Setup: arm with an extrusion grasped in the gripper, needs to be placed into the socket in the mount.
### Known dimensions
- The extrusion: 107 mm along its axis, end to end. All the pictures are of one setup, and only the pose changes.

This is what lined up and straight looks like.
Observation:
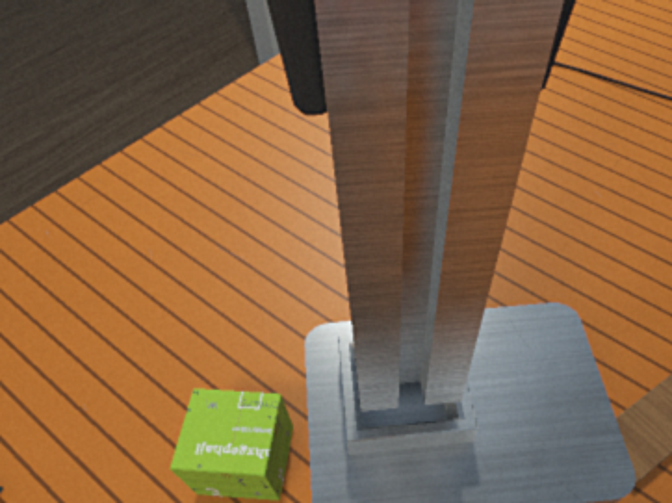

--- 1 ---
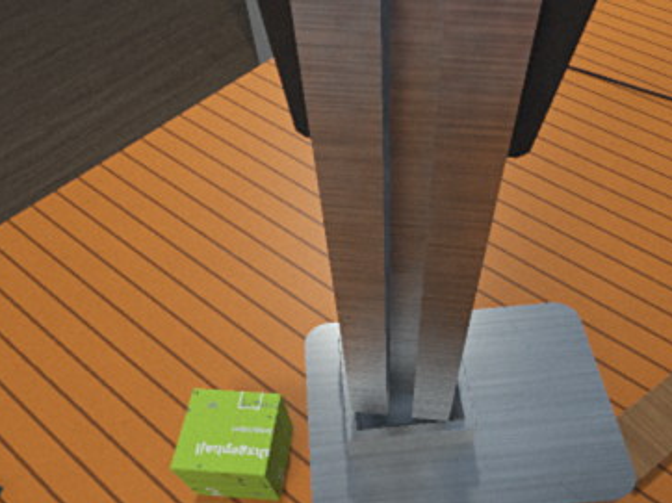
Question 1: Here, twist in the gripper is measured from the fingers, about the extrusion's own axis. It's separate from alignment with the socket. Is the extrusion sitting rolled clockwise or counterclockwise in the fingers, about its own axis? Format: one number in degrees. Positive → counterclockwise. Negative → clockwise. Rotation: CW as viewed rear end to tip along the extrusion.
-0.1

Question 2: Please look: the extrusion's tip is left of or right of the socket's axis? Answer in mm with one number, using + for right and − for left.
0.0

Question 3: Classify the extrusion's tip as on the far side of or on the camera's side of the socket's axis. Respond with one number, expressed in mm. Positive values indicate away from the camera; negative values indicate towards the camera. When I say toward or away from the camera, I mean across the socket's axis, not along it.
+0.2

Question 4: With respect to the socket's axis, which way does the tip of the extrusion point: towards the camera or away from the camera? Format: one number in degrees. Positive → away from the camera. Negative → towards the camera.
0.0

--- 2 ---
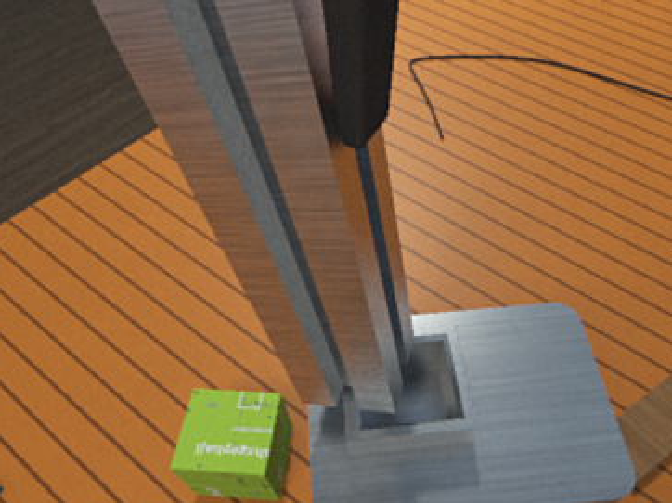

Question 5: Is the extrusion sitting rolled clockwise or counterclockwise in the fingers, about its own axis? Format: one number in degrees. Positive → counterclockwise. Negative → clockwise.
+16.2

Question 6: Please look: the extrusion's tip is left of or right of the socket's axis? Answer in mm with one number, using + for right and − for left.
-14.3

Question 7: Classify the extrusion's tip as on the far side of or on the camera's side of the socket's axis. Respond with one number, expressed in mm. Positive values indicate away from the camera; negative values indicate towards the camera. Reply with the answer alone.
+1.9

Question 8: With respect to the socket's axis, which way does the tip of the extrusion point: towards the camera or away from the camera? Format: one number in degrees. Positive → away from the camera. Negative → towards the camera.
-5.4

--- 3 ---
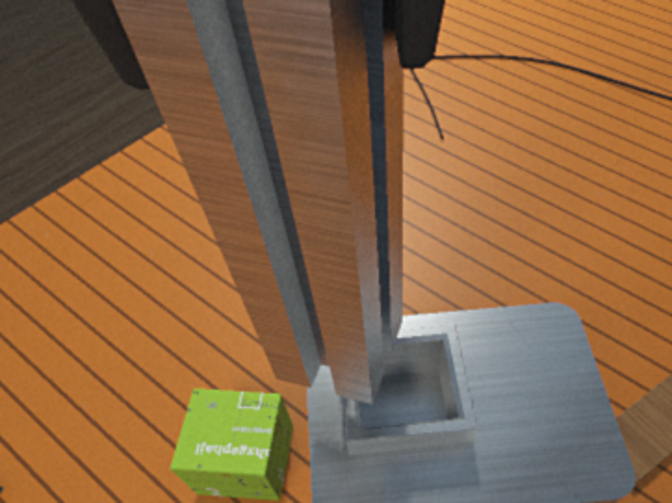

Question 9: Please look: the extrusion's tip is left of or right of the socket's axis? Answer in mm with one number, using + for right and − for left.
-19.4

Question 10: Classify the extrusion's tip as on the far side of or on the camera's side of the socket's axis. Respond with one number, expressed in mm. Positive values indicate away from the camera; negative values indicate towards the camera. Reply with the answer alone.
+3.0

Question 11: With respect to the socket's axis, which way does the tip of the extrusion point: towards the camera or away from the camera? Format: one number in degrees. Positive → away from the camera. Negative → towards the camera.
+0.9

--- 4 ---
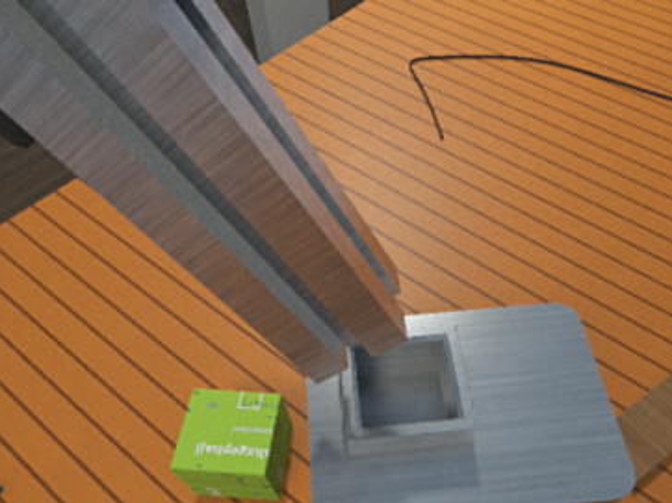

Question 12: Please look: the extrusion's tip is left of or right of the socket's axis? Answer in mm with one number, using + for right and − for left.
-13.9

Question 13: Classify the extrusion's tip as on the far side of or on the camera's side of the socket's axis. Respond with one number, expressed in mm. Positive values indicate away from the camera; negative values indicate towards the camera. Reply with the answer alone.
+5.7

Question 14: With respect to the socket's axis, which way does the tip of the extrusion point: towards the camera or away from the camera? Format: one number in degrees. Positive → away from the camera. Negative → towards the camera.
-5.8

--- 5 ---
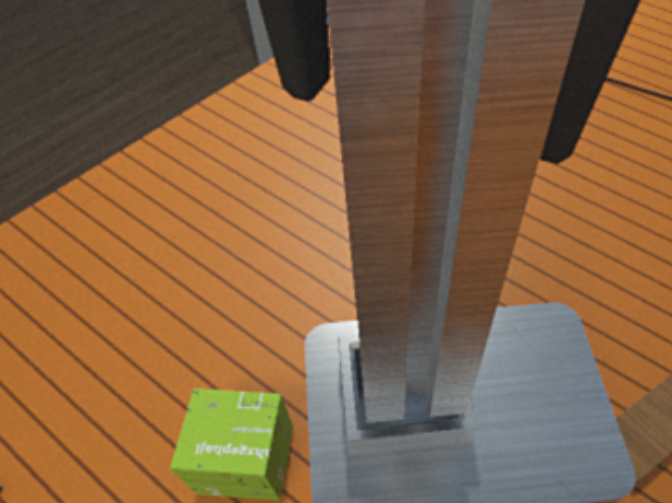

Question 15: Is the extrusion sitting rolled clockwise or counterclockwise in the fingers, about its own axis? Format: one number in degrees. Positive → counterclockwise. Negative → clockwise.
+28.9

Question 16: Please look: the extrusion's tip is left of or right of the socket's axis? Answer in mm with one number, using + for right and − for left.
+1.9

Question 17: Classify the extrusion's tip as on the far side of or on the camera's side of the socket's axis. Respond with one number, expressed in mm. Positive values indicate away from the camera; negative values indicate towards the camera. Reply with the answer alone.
-2.6

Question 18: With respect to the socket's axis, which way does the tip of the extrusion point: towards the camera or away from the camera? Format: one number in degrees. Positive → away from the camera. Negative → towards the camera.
0.0

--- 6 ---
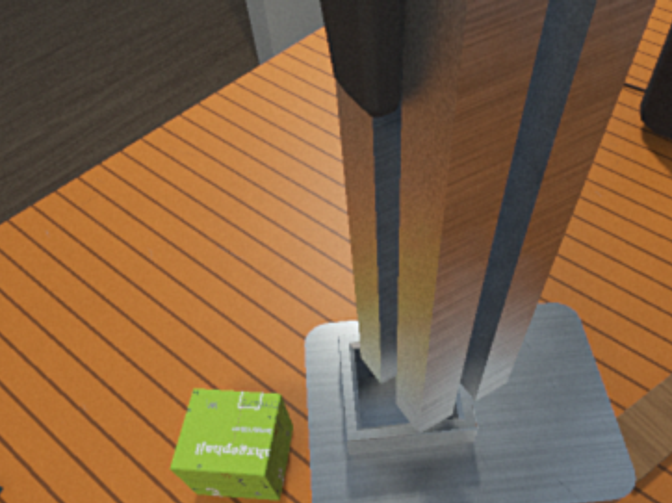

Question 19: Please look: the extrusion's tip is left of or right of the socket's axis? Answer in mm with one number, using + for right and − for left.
+8.3

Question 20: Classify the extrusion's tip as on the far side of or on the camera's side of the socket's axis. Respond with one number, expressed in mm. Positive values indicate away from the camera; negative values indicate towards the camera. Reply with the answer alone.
-6.8

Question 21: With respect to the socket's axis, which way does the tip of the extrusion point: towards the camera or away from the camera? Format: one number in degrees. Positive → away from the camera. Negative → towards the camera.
0.0

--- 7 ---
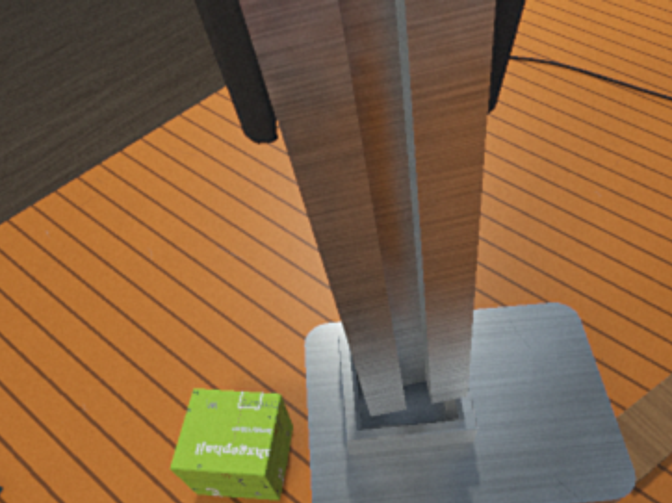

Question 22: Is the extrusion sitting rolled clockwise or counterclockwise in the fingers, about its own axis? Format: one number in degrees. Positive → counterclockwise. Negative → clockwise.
0.0

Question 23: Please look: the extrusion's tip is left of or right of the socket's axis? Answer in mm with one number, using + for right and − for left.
+1.5

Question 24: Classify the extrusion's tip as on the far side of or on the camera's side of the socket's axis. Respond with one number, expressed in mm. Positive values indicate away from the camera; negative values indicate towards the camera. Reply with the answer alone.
+1.7

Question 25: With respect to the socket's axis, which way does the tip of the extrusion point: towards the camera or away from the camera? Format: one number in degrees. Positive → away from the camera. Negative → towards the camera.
+1.7
